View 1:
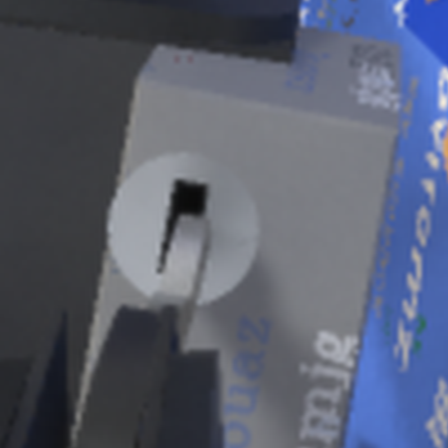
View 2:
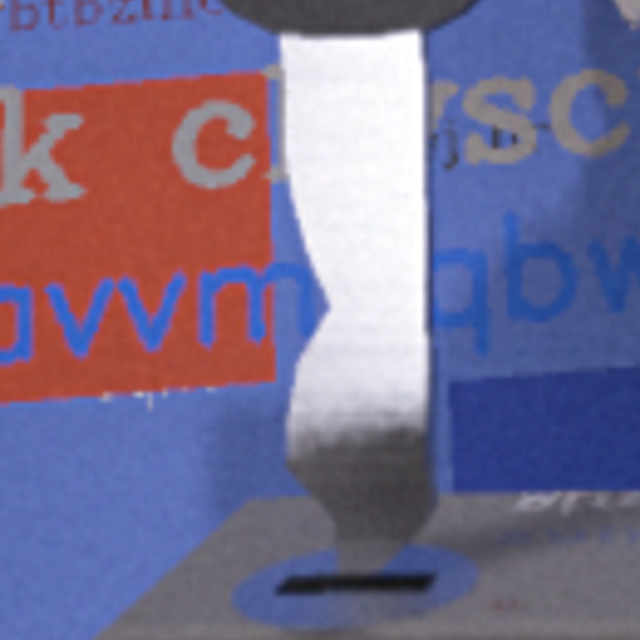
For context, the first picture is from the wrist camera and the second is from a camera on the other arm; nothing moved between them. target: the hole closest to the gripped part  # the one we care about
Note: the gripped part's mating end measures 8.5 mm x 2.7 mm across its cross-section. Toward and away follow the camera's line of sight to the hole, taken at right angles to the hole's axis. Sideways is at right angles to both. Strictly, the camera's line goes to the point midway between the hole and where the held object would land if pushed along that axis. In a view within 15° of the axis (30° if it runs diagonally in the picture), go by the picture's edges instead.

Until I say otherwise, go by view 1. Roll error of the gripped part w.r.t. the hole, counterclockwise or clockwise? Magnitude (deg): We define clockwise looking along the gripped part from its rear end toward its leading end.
Counterclockwise, 1°

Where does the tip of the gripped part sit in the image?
[197, 235]

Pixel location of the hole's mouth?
[183, 228]

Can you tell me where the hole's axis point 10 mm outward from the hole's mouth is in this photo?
[167, 271]

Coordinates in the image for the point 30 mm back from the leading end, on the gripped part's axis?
[142, 393]

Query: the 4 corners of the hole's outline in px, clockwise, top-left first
[174, 177], [209, 184], [192, 280], [157, 273]

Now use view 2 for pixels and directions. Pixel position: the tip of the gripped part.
[364, 564]

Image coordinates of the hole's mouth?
[357, 584]

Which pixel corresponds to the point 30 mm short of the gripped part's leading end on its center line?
[354, 66]

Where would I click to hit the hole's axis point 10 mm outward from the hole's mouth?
[351, 416]

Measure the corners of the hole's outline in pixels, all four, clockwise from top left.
[289, 575], [440, 573], [427, 593], [271, 595]

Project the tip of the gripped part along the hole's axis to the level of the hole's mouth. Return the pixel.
[364, 575]

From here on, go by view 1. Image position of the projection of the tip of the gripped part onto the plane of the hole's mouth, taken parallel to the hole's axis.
[198, 232]
